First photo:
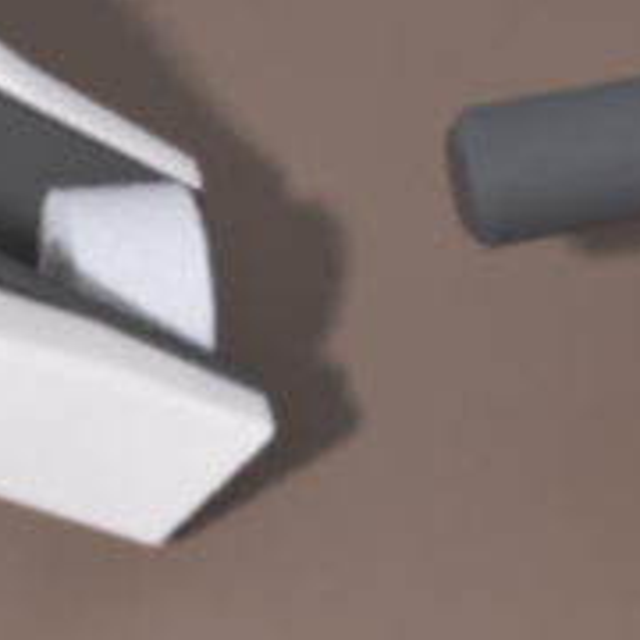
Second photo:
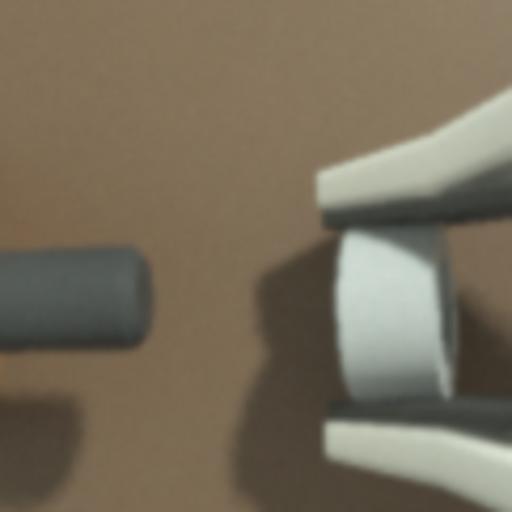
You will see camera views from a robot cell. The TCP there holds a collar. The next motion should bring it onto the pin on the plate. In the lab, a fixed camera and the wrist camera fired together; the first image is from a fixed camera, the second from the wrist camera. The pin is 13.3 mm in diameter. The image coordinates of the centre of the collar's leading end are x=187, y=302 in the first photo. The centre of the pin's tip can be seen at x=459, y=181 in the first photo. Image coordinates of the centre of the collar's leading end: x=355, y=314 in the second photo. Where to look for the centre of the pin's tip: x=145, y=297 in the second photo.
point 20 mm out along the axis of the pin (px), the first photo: x=245, y=220
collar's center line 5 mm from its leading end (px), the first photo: x=135, y=306
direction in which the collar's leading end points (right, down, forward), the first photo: [0.96, -0.05, 0.26]
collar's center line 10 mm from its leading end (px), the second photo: x=430, y=311
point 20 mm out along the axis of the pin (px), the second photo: x=305, y=290
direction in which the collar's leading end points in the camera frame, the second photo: [-0.91, 0.06, 0.42]
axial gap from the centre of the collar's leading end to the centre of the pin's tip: 25.5 mm
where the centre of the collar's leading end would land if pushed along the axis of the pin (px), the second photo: x=166, y=321
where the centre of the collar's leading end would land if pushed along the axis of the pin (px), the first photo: x=450, y=253
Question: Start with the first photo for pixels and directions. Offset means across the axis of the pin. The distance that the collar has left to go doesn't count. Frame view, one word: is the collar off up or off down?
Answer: down
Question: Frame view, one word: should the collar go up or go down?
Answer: up
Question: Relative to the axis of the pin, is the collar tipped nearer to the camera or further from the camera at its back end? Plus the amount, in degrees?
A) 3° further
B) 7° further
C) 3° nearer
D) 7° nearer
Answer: D
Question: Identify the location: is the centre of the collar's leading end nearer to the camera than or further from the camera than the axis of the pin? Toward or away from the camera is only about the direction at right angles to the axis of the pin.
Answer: further
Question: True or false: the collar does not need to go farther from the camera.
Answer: True
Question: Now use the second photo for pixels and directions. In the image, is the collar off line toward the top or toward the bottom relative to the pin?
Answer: Toward the bottom
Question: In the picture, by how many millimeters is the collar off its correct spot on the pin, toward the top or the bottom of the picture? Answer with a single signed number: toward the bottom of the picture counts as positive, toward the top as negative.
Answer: +3.2 mm
